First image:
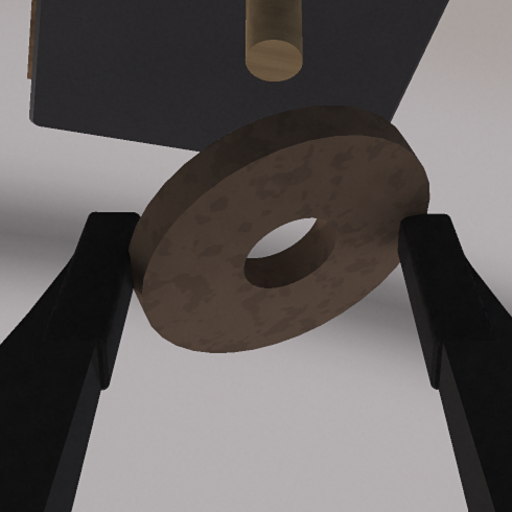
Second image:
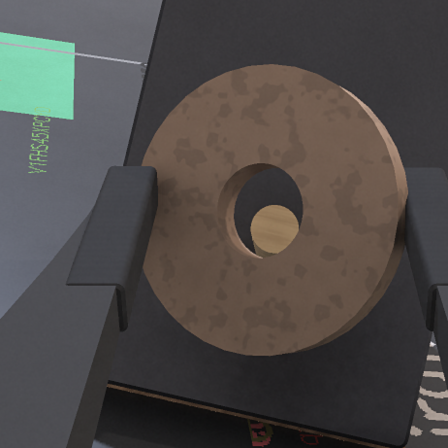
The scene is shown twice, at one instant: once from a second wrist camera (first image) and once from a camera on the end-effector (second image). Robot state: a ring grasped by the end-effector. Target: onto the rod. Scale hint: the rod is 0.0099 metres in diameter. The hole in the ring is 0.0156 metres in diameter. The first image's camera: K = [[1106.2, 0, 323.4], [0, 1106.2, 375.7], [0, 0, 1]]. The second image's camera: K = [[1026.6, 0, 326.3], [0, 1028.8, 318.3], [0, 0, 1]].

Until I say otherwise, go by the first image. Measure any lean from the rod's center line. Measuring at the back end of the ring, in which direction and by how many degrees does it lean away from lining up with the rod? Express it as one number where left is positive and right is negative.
-24°
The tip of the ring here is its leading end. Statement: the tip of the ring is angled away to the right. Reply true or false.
false
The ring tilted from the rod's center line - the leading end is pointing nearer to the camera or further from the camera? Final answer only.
further
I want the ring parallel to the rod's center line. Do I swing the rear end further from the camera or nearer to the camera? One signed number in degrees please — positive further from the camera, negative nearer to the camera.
+2
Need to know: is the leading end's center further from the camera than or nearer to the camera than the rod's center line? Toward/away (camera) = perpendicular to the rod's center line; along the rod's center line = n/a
nearer
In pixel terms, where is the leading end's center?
(273, 223)
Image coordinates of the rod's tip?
(274, 61)
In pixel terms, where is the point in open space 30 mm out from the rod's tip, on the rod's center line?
(274, 200)
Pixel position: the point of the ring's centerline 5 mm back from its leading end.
(286, 247)
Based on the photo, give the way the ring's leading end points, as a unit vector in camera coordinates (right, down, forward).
[-0.42, -0.78, 0.46]
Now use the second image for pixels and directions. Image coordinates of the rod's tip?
(274, 229)
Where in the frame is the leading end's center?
(275, 213)
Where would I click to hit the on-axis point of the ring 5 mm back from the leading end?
(262, 211)
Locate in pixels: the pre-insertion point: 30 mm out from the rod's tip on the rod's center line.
(274, 209)
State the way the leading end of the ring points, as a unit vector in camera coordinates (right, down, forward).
[0.35, -0.02, 0.93]
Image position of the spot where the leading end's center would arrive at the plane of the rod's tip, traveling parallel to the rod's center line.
(275, 236)
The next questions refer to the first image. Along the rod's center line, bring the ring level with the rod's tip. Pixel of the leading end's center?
(273, 54)
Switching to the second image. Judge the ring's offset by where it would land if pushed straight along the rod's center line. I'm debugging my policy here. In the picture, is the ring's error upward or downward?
Downward
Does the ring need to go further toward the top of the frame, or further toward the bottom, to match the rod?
Further toward the top
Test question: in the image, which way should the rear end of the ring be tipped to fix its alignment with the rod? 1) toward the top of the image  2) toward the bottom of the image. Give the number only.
1
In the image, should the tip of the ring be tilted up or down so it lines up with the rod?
down
